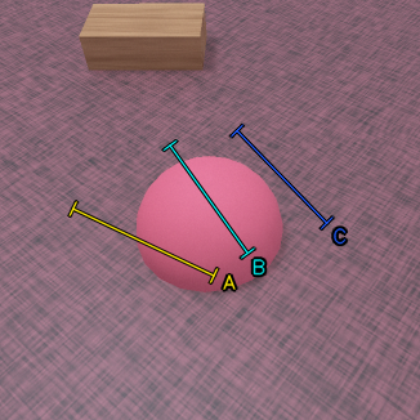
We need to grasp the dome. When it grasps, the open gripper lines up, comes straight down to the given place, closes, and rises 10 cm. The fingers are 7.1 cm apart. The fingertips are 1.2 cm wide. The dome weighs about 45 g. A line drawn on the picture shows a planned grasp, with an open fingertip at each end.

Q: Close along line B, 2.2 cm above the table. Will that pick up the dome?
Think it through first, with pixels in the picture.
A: Open fingertips: (170, 145) and (247, 253)
Way in: clear.
The fingers overlap it by 1.1 cm from their tips.
They meet a corner or a slope.
That's too steep for friction to hold.
Answer: No.
